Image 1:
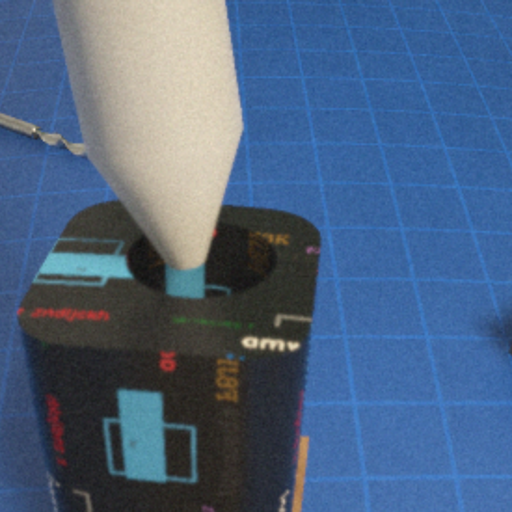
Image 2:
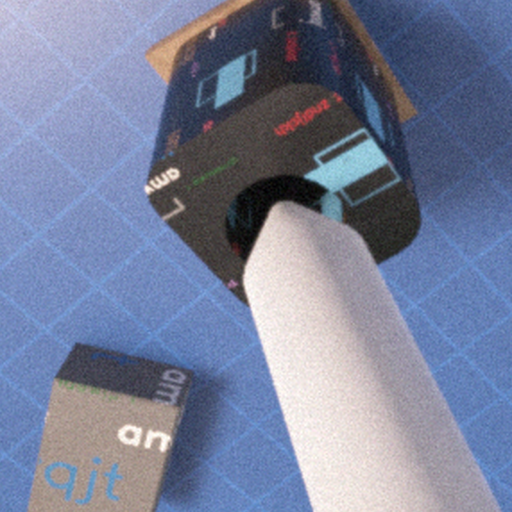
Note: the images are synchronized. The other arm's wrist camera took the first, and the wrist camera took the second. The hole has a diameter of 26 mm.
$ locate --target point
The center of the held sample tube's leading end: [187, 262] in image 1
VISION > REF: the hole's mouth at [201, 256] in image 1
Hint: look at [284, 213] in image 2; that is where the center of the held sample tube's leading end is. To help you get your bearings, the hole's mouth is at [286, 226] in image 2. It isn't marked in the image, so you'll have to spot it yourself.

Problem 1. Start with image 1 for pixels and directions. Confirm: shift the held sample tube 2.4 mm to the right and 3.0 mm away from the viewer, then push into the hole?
No. Tilt the held sample tube's tail end 8.8° to the right and 7.6° toward the viewer, pivoting on its tip. Then make that move, and guide it straight in.
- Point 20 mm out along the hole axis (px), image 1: [201, 151]
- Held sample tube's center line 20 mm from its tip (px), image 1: [166, 151]
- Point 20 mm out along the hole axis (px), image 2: [287, 281]
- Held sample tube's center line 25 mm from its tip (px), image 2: [311, 280]
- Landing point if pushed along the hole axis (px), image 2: [284, 211]
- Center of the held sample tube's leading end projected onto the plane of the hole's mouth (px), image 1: [187, 265]
